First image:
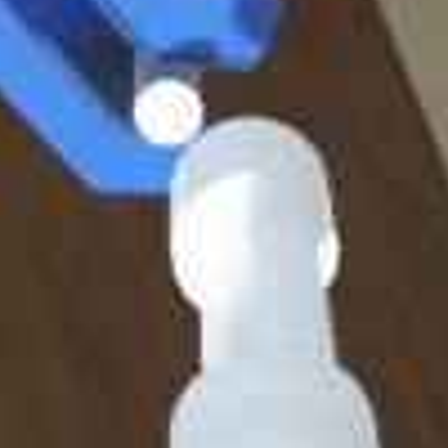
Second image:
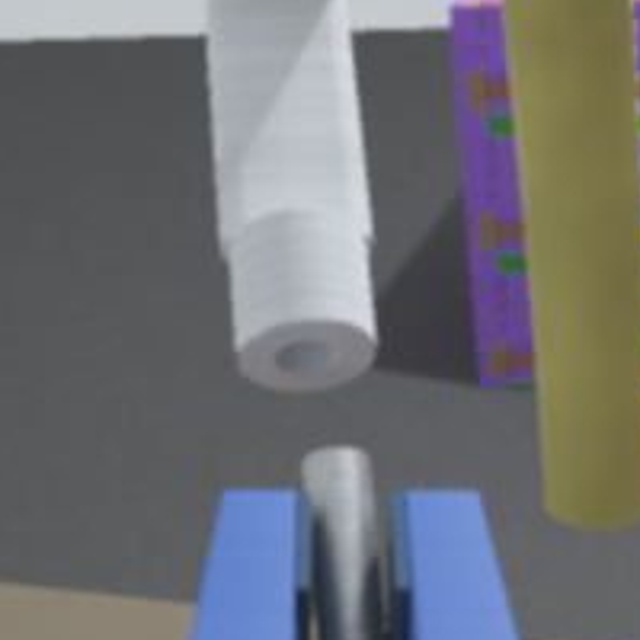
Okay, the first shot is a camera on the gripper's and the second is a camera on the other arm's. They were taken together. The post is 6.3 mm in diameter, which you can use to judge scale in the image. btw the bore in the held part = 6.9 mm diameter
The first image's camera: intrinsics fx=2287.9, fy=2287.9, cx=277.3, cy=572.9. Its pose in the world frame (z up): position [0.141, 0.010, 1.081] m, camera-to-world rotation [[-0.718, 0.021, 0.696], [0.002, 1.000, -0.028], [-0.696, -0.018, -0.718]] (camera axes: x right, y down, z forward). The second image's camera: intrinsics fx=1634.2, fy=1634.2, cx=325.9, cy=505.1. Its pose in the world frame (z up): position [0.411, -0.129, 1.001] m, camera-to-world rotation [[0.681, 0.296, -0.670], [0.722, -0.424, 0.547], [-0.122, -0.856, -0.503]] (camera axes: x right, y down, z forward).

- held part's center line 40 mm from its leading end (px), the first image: (268, 390)
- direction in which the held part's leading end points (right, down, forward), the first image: [-0.05, -0.53, 0.84]
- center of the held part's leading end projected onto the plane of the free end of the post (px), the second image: (319, 498)
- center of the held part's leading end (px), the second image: (306, 357)
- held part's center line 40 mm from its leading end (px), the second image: (280, 56)
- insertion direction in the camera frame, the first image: [-0.05, -0.53, 0.84]
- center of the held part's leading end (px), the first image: (249, 191)
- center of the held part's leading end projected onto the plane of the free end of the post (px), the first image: (244, 126)
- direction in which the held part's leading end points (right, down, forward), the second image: [0.08, 0.90, -0.43]
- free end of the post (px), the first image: (168, 113)
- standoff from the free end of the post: 16.2 mm
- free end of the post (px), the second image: (335, 462)
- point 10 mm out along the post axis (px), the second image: (327, 372)
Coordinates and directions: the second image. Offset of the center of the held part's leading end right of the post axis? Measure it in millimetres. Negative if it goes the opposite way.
-1.9
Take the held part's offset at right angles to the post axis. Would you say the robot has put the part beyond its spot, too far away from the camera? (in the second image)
Yes
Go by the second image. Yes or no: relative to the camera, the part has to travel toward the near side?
Yes
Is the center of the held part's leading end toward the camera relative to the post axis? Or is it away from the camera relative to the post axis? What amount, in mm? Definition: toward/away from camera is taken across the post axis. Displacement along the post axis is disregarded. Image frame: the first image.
away, 1.8 mm
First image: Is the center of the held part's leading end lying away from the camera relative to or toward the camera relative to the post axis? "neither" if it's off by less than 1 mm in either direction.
away
